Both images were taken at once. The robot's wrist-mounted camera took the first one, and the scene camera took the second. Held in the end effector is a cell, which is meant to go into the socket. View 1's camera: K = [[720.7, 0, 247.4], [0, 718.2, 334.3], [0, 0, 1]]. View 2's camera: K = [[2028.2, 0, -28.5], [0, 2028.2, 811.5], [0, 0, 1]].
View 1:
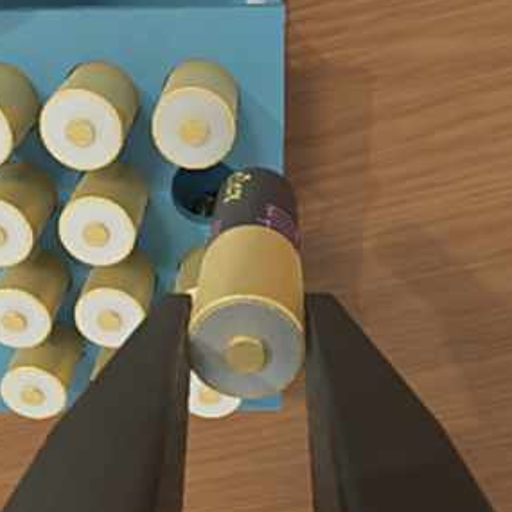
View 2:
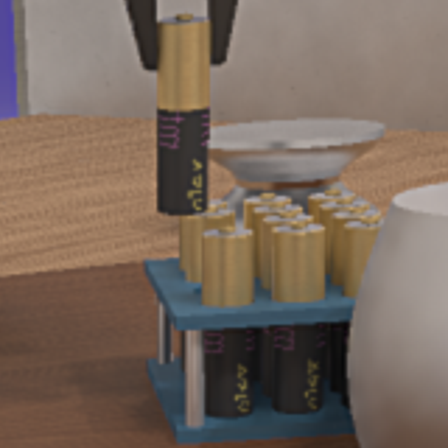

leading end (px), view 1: (256, 205)
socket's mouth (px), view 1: (206, 192)
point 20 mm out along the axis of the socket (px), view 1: (199, 234)
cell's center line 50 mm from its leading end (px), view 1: (245, 351)
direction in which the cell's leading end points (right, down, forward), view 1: [0.04, -0.50, 0.87]
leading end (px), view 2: (182, 210)
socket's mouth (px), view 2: (218, 289)
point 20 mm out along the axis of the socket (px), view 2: (218, 217)
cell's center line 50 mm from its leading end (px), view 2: (184, 19)
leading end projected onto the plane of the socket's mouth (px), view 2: (183, 296)
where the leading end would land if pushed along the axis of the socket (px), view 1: (257, 158)
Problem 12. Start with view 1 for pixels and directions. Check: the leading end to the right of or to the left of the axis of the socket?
right
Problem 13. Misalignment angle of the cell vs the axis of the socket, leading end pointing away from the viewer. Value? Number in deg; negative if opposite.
4
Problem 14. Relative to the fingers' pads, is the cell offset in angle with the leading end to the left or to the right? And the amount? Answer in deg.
right, 2 degrees
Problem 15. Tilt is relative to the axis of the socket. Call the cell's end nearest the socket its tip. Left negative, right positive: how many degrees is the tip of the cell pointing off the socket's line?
2°
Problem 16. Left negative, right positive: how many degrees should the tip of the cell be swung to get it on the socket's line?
-2°
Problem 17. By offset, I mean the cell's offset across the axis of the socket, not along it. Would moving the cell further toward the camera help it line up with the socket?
No
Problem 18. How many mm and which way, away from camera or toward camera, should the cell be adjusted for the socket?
8.7 mm away from the camera.
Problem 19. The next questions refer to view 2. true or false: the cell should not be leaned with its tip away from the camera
true
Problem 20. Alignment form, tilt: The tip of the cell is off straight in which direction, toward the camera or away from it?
The tip is off straight by 4° away from the camera.
